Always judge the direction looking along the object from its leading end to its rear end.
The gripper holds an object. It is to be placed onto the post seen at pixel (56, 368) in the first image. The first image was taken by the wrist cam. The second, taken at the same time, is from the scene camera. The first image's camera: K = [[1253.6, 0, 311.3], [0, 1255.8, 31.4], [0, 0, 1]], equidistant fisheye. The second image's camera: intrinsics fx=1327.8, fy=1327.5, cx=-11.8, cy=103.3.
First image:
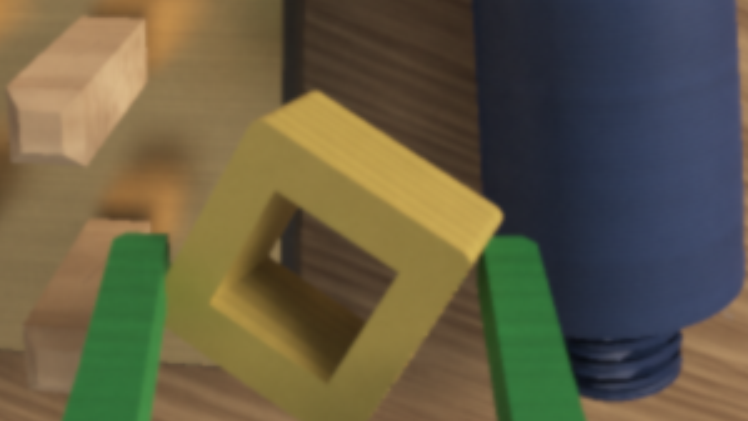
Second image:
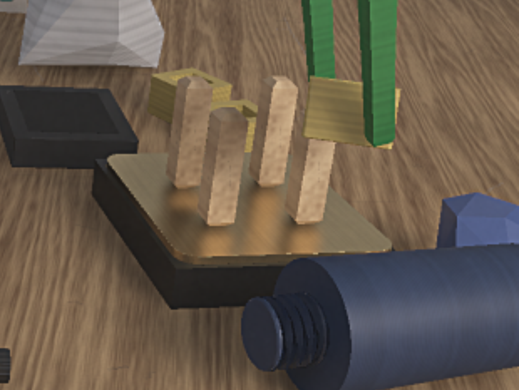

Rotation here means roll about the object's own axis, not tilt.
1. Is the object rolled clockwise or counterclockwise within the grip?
Counterclockwise
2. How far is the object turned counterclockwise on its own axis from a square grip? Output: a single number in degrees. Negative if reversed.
29
